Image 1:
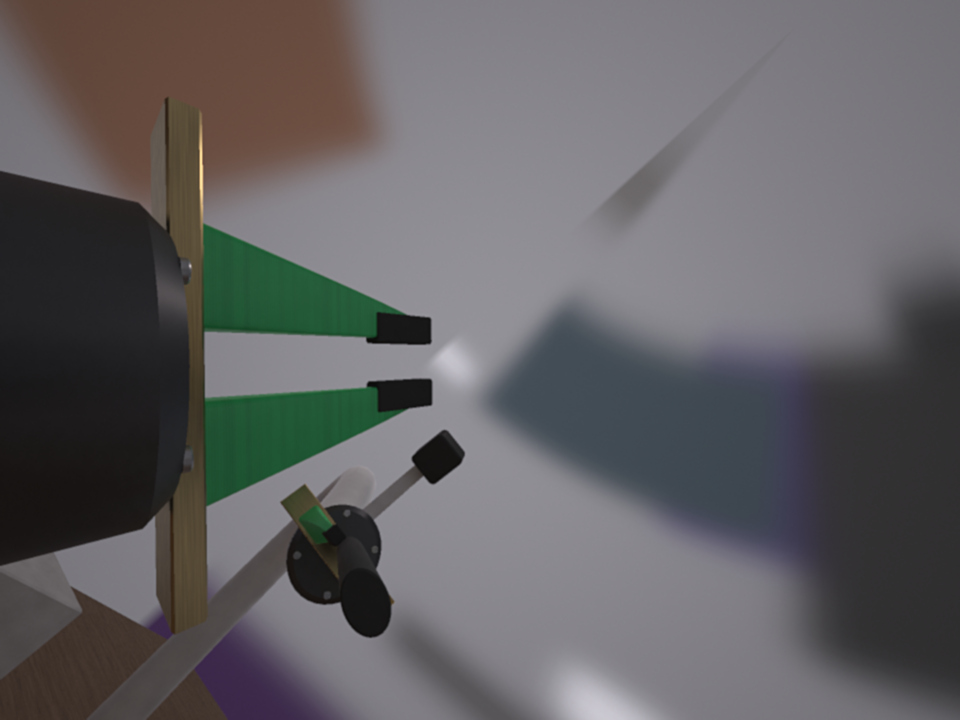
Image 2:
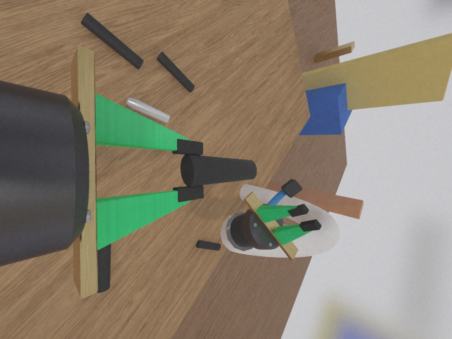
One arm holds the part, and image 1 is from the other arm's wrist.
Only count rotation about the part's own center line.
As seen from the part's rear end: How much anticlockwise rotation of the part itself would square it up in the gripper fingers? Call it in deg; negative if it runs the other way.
-9
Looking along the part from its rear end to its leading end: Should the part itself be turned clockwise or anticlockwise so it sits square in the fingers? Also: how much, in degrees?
9 degrees clockwise
